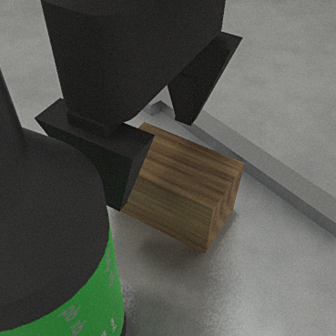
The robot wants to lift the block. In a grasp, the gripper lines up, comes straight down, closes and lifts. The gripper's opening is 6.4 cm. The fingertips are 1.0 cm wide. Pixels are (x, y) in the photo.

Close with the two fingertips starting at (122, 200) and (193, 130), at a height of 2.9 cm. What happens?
It's held firmly, and lifts cleanly.
